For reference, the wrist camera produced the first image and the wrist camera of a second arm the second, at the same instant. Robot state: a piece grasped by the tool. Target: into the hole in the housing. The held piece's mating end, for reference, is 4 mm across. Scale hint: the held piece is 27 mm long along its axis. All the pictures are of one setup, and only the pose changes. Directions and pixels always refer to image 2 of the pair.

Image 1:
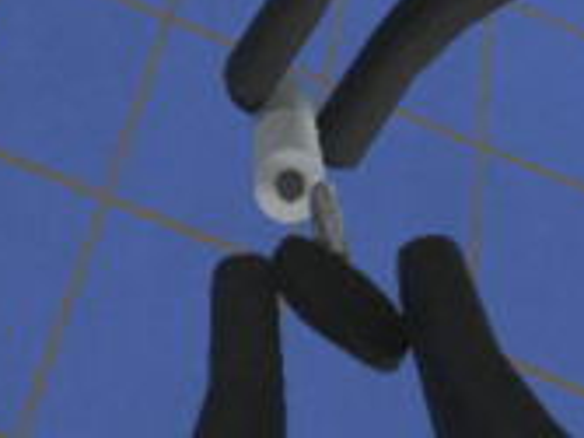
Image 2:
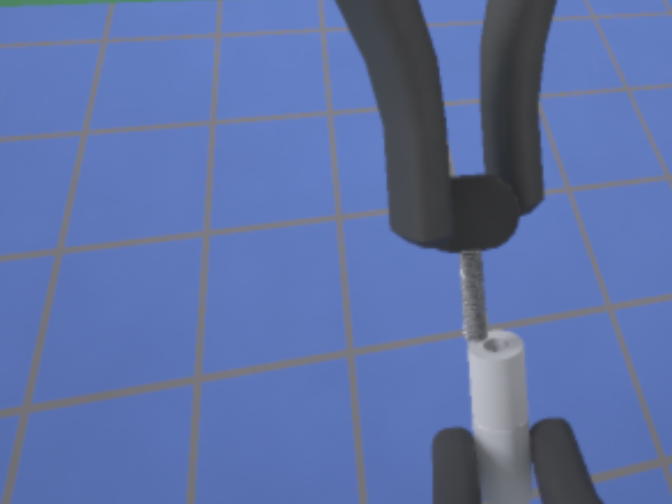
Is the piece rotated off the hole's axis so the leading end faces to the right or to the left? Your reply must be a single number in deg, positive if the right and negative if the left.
0
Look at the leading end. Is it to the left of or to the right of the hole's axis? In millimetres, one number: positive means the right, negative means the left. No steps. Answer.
-3.2
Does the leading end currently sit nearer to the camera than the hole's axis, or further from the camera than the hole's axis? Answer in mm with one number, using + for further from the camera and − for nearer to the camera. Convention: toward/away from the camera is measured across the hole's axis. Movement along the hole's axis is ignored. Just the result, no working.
-2.5
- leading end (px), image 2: (476, 337)

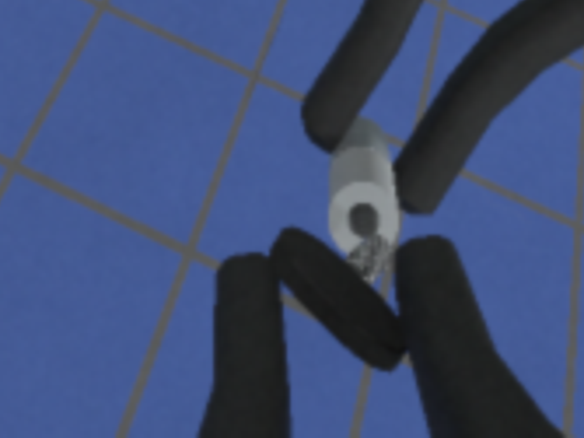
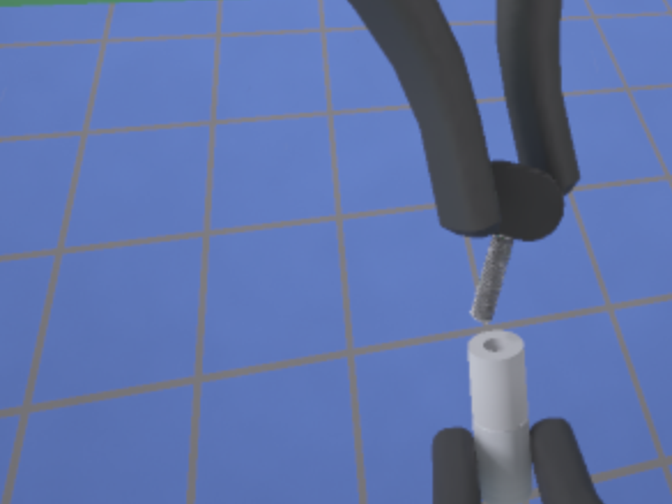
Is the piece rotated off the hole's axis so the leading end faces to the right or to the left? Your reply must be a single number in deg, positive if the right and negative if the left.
-19
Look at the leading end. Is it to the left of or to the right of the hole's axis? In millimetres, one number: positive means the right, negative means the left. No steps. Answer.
-2.1
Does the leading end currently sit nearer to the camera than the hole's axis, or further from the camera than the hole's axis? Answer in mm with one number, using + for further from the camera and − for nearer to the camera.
0.3
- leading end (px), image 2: (481, 316)

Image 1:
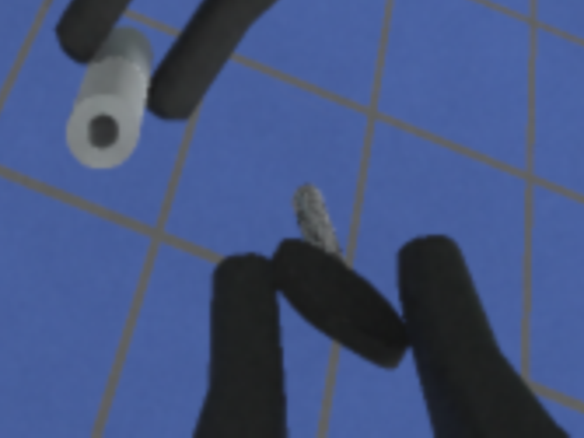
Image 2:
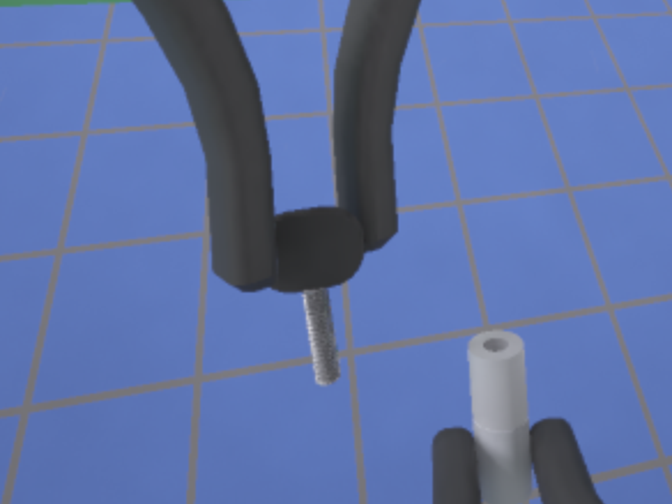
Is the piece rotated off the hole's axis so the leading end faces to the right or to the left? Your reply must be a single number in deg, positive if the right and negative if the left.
4
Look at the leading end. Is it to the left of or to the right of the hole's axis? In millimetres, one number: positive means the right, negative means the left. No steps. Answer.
-27.1
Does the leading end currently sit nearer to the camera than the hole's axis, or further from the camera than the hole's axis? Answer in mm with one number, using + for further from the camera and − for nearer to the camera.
-6.5
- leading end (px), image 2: (328, 377)

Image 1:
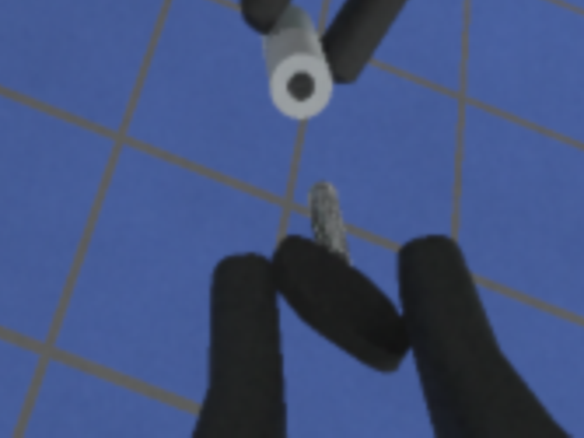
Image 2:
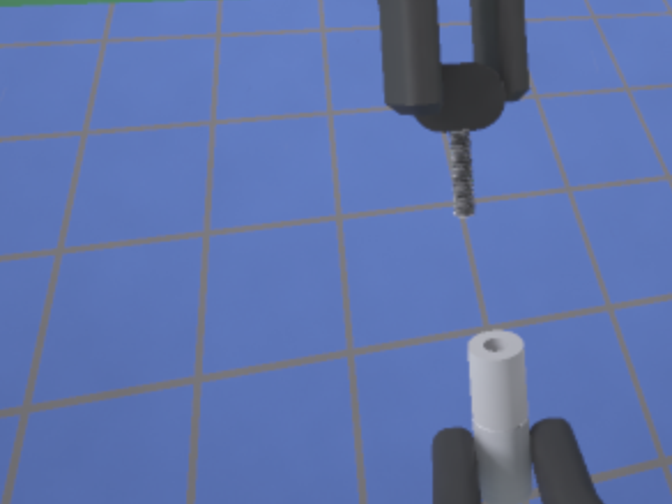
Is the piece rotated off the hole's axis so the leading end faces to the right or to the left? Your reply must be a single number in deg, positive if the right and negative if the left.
0
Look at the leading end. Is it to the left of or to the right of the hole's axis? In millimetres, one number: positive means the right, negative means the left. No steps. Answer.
-3.8
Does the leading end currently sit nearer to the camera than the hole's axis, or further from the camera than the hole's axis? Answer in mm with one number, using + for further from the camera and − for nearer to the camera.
4.1
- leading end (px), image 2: (464, 214)

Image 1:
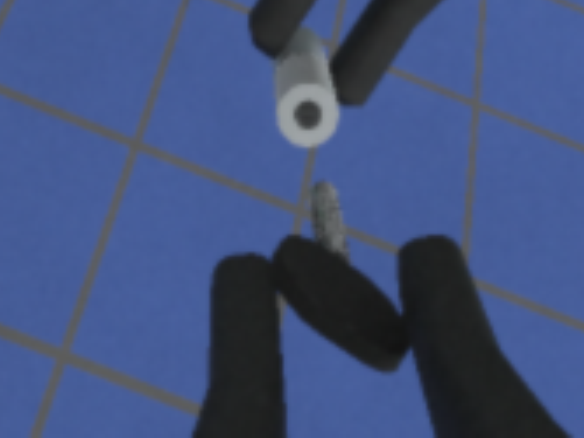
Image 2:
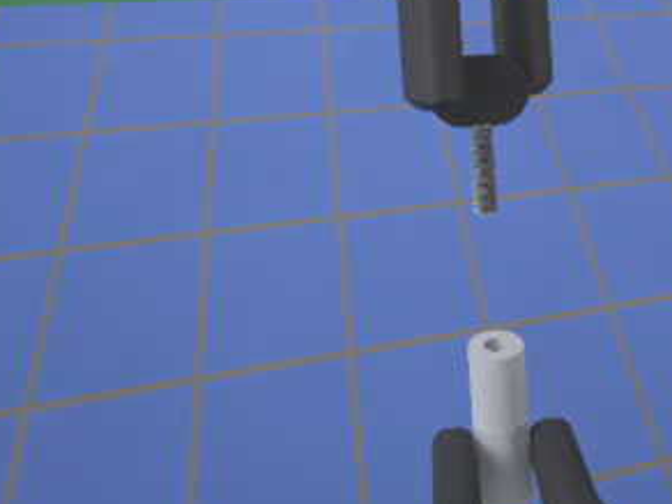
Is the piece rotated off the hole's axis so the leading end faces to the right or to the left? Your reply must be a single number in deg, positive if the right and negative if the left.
0
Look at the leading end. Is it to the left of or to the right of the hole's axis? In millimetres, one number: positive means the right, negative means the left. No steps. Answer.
0.0
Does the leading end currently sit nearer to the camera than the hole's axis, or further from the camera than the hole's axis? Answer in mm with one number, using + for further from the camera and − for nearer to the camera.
0.0
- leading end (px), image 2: (486, 211)
